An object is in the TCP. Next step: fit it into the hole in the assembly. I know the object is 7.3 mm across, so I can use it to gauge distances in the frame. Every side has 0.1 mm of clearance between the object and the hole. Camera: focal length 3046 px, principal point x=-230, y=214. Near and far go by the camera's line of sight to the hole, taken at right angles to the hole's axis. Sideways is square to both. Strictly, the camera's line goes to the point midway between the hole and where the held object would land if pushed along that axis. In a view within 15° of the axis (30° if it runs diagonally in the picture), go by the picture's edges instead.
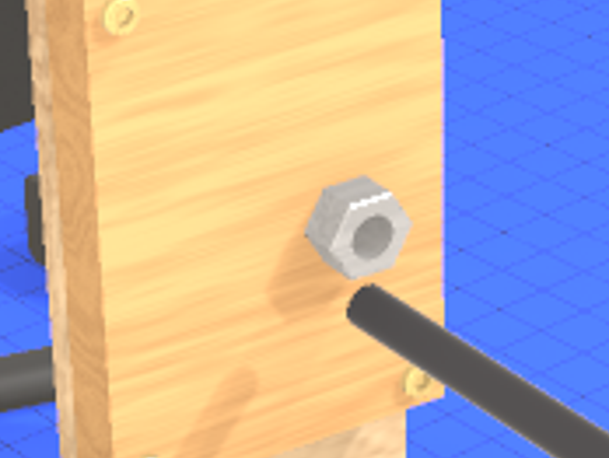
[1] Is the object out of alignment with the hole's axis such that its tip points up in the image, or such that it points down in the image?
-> down
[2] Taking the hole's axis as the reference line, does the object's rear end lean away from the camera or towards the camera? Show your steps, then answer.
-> If it were straight, the object would be seen about 43° from end-on
It's seen about 45° from end-on
Its rear end leans 45 - 43 = 2° away from the camera, so its tip points towards the camera
Answer: away
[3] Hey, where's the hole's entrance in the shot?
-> x=372, y=237
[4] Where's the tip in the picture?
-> x=366, y=305
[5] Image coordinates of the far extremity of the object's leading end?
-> x=380, y=315
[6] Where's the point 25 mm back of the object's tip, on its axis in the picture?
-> x=468, y=372
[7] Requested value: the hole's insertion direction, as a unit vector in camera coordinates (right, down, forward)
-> [-0.40, -0.38, 0.83]
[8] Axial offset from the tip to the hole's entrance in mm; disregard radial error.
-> 6.7 mm
